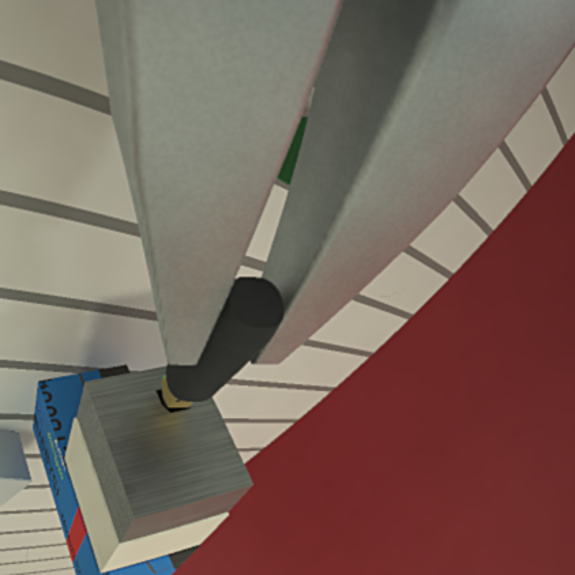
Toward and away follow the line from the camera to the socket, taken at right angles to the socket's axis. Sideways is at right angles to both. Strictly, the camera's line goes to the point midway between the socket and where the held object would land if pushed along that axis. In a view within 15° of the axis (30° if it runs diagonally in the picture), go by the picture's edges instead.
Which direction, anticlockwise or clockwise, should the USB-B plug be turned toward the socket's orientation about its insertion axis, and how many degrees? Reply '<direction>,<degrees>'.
anticlockwise,13
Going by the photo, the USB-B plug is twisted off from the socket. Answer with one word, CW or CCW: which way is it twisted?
CW
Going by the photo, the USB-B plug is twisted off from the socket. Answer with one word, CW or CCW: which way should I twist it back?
CCW
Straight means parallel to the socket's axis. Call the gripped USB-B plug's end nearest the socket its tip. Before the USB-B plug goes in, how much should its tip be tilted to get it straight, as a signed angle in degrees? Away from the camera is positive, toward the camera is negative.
-13°
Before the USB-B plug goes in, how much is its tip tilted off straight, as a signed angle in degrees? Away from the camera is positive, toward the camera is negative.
+13°
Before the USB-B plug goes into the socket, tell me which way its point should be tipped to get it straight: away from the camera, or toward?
Toward
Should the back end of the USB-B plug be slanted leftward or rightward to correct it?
It should be slanted leftward.
